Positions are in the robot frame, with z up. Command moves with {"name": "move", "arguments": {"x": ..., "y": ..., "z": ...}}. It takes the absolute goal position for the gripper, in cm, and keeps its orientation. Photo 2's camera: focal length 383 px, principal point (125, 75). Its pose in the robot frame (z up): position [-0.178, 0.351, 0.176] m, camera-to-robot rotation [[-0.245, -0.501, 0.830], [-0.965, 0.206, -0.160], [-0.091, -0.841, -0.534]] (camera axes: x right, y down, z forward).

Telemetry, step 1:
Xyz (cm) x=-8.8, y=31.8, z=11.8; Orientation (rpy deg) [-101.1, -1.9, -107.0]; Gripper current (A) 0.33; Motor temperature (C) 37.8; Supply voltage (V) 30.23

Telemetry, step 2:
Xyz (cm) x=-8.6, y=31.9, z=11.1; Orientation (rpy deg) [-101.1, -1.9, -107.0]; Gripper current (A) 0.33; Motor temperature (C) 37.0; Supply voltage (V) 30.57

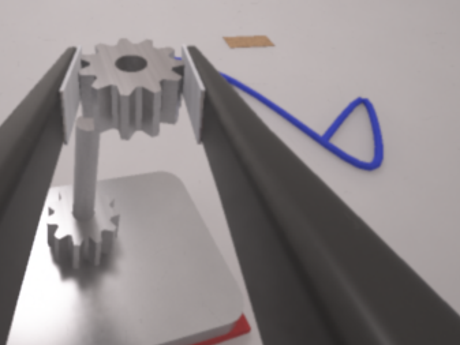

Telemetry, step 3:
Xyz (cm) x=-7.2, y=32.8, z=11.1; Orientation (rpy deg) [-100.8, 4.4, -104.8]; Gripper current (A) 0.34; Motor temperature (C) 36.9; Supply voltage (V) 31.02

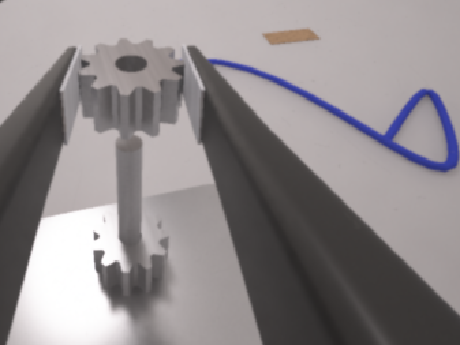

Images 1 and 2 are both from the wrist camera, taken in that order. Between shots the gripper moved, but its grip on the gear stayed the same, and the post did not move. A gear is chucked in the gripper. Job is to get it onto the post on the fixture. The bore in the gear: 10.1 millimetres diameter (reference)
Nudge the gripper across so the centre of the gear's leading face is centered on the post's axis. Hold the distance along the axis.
{"name": "move", "arguments": {"x": -7.2, "y": 32.9, "z": 11.1}}

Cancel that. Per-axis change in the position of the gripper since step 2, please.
x=1.4, y=0.9, z=0.0
